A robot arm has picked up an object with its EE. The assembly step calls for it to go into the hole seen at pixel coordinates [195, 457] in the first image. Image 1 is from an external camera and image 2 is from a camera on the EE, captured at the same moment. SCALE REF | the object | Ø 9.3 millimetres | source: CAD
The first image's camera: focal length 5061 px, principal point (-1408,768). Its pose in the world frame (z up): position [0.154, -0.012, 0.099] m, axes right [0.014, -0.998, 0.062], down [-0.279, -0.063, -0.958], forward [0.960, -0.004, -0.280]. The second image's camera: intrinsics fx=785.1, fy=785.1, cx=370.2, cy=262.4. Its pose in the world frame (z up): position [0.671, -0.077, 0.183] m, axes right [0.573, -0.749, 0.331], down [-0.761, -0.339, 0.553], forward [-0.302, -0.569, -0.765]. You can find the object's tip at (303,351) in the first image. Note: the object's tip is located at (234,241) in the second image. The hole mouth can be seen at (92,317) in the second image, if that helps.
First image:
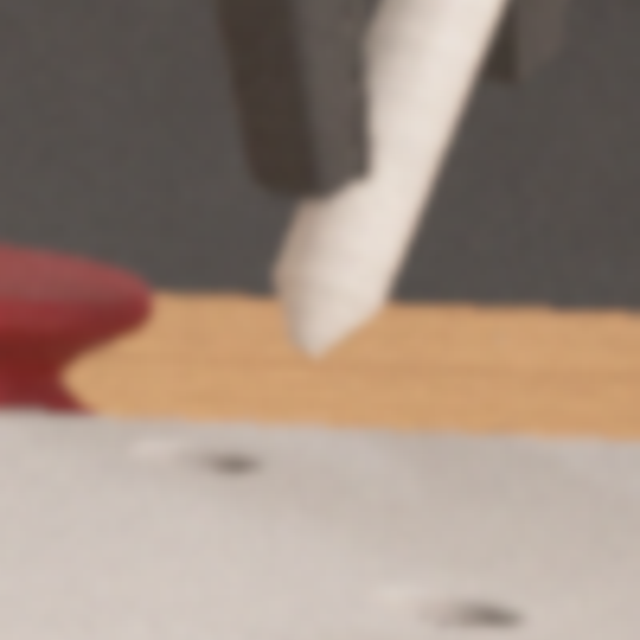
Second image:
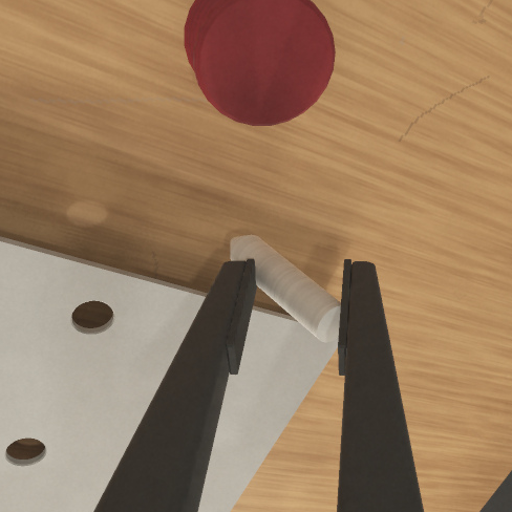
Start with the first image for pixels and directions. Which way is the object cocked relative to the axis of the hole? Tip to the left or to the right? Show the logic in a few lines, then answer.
Tip at (303,351)
30 mm back along its center line: (430,30)
If it were straight, that would be at (357,11)
The difference has a component of 76.5 px to the right
At about 12.08 px/mm, that's 76.5 / 12.08 = 6.3 mm
Its back end leans asin(6.3 / 30) = 12° that way, so its tip points to the left
Answer: Left

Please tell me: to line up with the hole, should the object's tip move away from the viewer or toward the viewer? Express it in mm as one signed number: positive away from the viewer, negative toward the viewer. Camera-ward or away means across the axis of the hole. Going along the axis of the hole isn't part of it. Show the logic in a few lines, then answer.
The first image: tip at (303,351), hole at (195,457)
The second image: tip at (234,241), hole at (92,317)
Let g be the gap along the axis, d the offset away from the first image's camera, and s the offset to the right in the first image
s ≈ 7.3 mm
In the first image it looks 10.4 mm out along the axis: 0.98 g + 0.19 d = 10.4
In the second image it looks 35.1 mm across the axis (right is positive): 0.75 d + 0.66 s = 35.1
Solving: g = 2.8 mm, d = 40.4 mm
Answer: -40.4

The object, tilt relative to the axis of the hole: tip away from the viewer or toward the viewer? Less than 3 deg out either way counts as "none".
Toward
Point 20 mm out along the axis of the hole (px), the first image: (233,215)
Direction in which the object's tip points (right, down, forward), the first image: [-0.35, 0.93, 0.07]
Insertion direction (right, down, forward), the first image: [-0.06, 0.96, 0.28]
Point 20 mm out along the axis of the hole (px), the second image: (98,369)
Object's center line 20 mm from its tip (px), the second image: (279,279)
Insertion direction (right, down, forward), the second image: [-0.33, -0.55, 0.76]
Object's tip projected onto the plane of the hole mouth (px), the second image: (232,235)
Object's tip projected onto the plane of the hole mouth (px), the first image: (298,381)

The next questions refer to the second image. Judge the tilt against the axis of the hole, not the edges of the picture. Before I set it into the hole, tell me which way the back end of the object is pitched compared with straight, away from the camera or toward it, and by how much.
Away from the camera by 2°

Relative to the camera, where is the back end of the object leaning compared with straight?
Away from the camera
